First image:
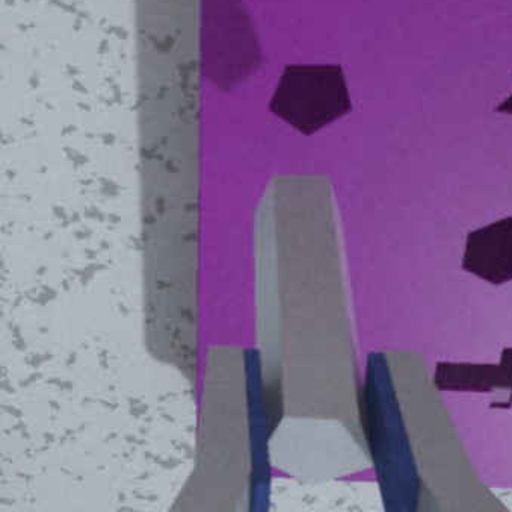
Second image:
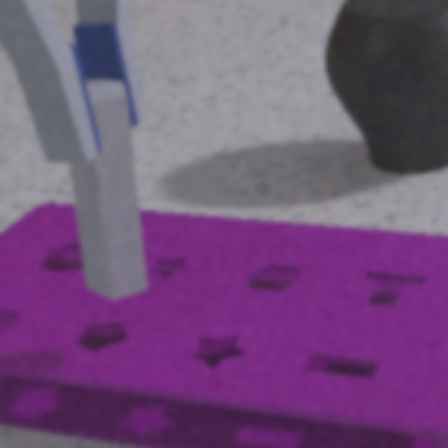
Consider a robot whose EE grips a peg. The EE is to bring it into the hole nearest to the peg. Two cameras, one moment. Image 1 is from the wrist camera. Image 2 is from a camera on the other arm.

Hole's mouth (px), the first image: (310, 97)
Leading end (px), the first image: (298, 204)
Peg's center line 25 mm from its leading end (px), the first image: (306, 307)
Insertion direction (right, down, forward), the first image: [0.09, -0.50, 0.86]
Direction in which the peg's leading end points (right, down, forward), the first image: [0.11, -0.59, 0.80]
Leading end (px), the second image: (119, 283)
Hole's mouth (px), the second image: (100, 335)
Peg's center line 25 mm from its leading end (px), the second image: (108, 194)
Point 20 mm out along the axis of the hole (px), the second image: (85, 269)
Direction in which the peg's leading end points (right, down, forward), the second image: [-0.02, 0.79, 0.61]
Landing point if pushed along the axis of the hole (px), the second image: (132, 346)
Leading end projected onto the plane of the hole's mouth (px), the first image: (290, 150)

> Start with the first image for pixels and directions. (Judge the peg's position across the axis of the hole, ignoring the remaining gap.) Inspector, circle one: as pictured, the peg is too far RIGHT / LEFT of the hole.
Left

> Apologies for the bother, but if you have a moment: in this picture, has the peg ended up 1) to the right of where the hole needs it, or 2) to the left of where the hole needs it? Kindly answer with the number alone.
2

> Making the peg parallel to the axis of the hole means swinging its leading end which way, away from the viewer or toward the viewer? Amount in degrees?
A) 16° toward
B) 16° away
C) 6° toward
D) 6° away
D

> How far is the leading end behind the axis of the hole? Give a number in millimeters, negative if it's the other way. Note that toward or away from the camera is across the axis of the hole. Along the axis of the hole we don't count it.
10.6

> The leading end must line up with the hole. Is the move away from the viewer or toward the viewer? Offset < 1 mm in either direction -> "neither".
Toward

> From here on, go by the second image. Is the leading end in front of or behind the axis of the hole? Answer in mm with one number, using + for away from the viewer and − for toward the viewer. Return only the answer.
-9.2

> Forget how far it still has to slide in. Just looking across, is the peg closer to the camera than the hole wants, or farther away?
closer
